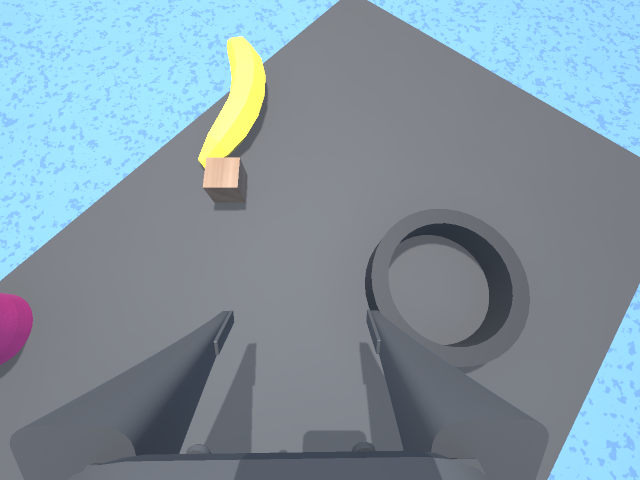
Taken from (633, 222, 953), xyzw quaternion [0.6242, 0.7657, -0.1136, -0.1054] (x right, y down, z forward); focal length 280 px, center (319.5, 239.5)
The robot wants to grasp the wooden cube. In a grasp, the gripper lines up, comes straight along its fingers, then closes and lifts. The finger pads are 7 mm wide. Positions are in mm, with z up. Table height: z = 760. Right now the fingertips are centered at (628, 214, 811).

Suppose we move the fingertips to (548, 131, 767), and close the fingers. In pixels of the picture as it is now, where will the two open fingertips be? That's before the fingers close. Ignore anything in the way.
(173, 186) and (261, 186)

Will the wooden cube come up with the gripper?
Yes.

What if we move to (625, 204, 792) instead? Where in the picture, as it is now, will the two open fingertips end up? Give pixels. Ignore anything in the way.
(228, 308) and (345, 307)
